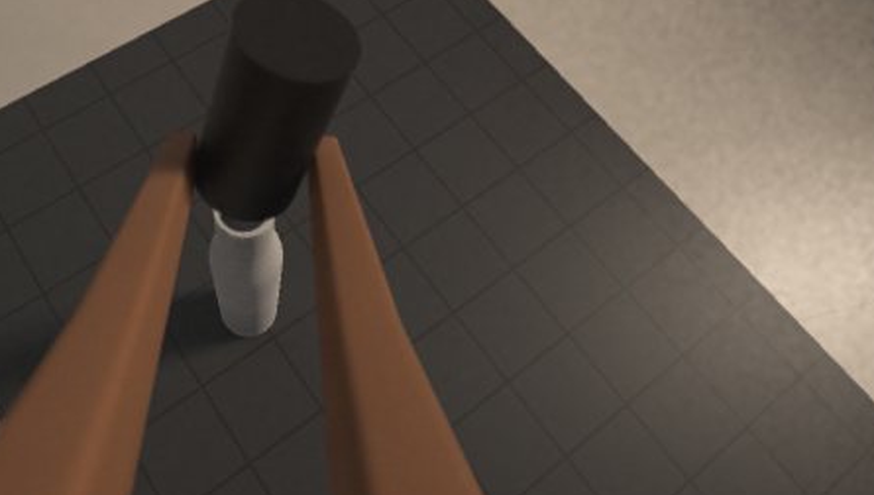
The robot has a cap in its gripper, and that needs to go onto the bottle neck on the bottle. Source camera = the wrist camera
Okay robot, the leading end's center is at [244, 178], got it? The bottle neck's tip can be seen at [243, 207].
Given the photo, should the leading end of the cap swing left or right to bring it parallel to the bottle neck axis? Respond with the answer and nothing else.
Right
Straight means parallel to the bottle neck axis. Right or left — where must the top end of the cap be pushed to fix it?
It must be pushed to the left.
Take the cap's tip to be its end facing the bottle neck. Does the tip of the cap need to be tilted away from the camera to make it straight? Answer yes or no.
yes
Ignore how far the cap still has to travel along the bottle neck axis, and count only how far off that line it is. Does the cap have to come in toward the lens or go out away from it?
out
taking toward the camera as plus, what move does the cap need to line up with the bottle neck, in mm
-4.7 mm
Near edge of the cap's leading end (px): [249, 223]
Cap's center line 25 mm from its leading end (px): [288, 56]
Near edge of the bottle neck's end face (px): [245, 237]
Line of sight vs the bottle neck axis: 21°
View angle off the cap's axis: 38°
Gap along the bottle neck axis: 24.4 mm
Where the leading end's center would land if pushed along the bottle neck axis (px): [247, 232]
